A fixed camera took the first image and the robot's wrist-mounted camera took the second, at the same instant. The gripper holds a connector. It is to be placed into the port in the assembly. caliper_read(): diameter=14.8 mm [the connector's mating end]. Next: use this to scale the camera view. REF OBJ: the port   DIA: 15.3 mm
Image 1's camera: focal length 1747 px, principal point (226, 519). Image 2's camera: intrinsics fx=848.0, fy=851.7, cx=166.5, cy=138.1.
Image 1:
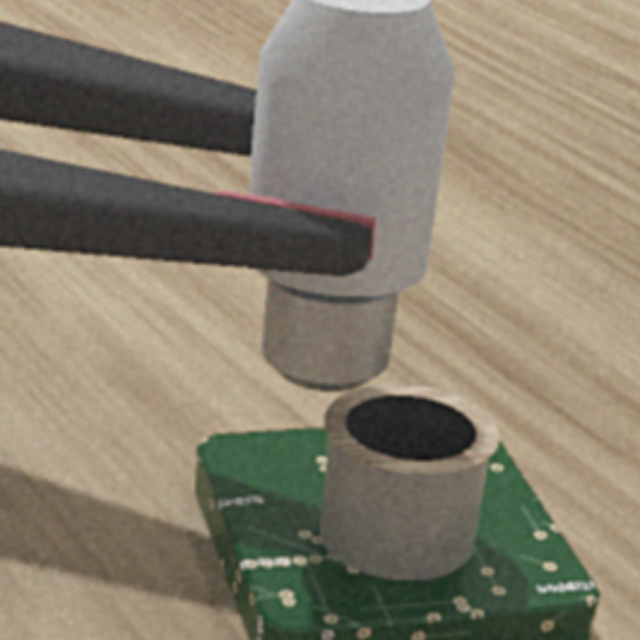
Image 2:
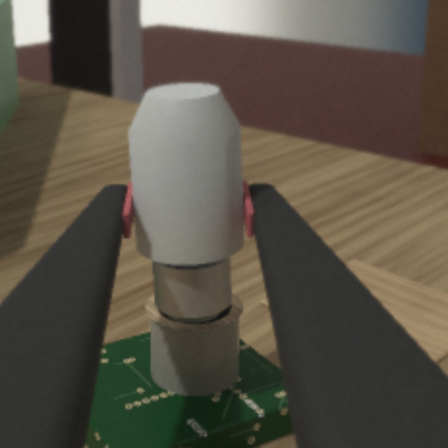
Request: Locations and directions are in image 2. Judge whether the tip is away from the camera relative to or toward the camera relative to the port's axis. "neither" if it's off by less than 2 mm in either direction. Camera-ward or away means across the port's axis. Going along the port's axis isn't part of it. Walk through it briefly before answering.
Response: Image 2: tip at (193, 310), port at (194, 306)
Image 1: tip at (323, 371), port at (411, 427)
Let g be the gap along the axis, d the offset away from image 2's camera, and s the offset to the right in image 2
s ≈ -0.1 mm
In image 2 it looks -0.7 mm out along the axis: 0.89 g + 0.45 d = -0.7
In image 1 it looks -10.8 mm across the axis (right is positive): 0.99 d - 0.16 s = -10.8
Solving: g = 4.7 mm, d = -10.9 mm
=> toward
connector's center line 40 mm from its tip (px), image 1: (361, 24)
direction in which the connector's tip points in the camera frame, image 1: [-0.07, 0.85, 0.52]
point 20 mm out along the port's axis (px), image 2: (193, 215)
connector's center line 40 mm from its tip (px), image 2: (183, 108)
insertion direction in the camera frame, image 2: [0.01, 0.96, 0.27]
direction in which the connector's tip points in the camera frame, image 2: [0.06, 0.96, 0.27]
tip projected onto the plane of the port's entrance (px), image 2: (193, 332)
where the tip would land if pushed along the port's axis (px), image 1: (319, 407)
